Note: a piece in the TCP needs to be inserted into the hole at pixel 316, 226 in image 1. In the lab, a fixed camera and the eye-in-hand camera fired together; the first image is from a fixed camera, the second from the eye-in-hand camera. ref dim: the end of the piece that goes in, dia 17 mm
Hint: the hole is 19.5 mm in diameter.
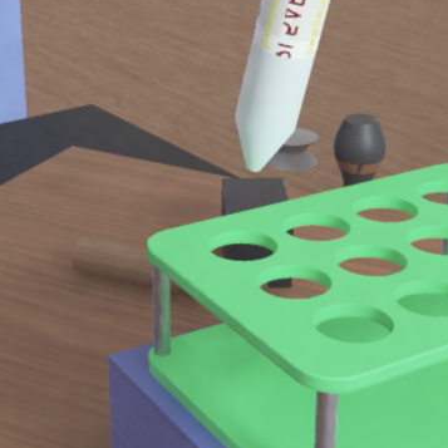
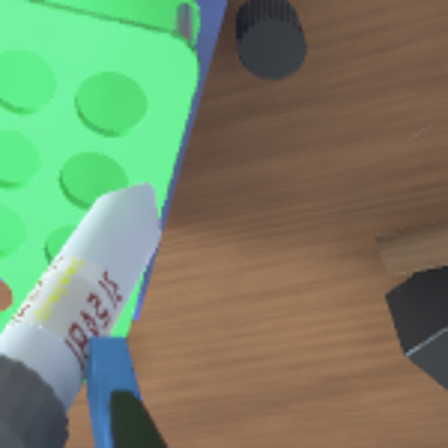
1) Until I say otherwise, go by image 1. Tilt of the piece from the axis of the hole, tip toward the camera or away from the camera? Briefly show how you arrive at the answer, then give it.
If it were straight, the piece would be seen about 69° from end-on
It's seen about 59° from end-on
Its back end leans 69 - 59 = 10° toward the camera, so its tip points away from the camera
Answer: away

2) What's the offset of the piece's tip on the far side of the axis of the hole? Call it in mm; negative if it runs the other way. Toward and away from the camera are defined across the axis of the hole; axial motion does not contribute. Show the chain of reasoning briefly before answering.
Image 1: tip at (253, 167), hole at (316, 226)
Image 2: tip at (147, 189), hole at (93, 182)
Let g be the gap along the axis, d the offset away from image 1's camera, and s the offset to the right in image 1
s ≈ -18.4 mm
In image 1 it looks 16.0 mm out along the axis: 0.91 g + 0.41 d + 0.01 s = 16.0
In image 2 it looks 13.3 mm across the axis (right is positive): 0.83 d - 0.56 s = 13.3
Solving: g = 16.2 mm, d = 3.6 mm
Answer: +3.6

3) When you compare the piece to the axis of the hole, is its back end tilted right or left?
right

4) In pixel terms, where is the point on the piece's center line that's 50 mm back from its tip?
(293, 8)

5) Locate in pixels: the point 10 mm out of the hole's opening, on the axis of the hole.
(317, 194)

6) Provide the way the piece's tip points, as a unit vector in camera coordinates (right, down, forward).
[-0.18, 0.82, 0.54]

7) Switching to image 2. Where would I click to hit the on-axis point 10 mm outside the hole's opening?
(88, 203)

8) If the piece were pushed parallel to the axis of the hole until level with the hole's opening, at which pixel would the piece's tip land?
(151, 155)

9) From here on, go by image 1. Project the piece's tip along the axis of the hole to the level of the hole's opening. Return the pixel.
(252, 219)
